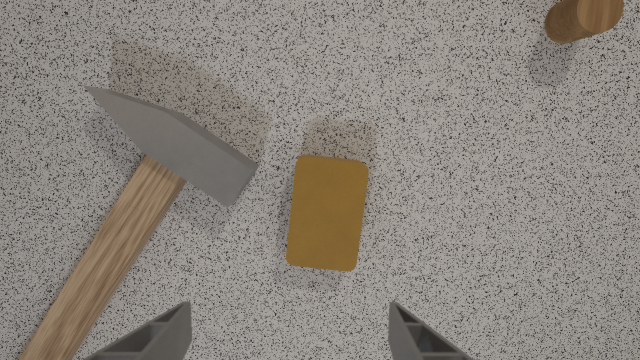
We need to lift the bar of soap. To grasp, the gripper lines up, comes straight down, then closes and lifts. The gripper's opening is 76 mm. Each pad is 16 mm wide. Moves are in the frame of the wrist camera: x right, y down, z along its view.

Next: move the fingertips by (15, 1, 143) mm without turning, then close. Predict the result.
It's held firmly, and lifts cleanly.
